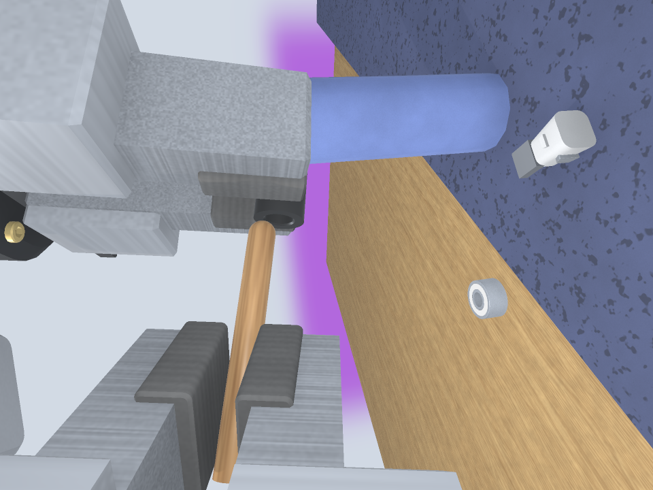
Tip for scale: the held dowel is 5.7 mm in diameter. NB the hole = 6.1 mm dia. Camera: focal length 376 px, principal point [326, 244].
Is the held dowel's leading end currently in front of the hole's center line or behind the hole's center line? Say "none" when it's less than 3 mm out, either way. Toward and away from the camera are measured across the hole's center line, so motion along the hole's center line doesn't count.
none
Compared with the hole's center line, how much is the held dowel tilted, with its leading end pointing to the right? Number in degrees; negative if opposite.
1
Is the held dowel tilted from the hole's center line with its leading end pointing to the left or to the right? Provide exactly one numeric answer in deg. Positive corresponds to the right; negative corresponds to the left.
1
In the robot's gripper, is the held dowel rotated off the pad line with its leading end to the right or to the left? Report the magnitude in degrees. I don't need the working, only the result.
2° right
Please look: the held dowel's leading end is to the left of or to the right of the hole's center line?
Left
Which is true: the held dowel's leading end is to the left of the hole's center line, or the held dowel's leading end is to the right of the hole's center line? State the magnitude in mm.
3 mm left
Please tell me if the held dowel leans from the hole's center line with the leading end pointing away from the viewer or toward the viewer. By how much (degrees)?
1° away
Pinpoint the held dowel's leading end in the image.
[263, 221]
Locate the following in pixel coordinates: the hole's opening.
[278, 220]
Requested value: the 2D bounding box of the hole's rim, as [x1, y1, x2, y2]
[264, 214, 293, 225]
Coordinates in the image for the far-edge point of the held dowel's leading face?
[263, 223]
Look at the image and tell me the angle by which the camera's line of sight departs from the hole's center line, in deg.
69
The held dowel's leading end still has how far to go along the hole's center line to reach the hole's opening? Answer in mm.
1 mm
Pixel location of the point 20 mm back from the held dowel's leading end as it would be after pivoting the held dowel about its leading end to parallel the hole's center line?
[253, 316]
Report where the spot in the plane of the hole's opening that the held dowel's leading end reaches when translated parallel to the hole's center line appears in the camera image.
[264, 217]
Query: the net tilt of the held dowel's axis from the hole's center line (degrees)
2
